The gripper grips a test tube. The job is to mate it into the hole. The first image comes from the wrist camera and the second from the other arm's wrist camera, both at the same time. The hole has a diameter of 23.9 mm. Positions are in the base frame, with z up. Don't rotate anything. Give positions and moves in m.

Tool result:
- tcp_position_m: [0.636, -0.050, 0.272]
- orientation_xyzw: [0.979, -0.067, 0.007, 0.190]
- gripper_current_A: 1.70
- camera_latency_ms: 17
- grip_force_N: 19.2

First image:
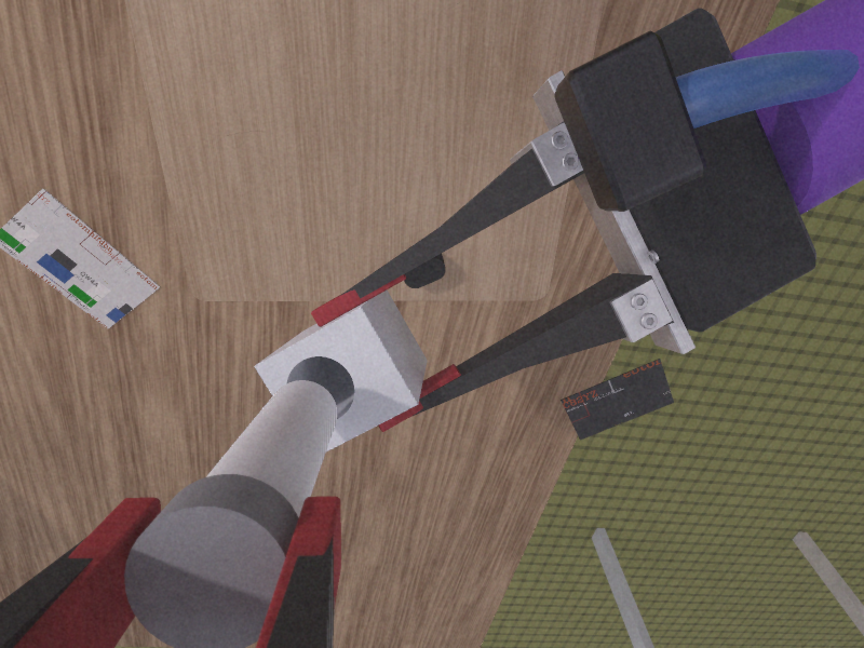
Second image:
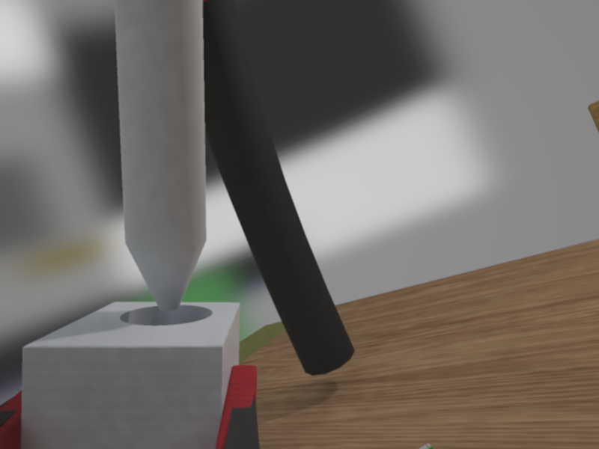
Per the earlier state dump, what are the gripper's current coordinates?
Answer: [0.636, -0.050, 0.272]
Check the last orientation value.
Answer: [0.979, -0.067, 0.007, 0.190]
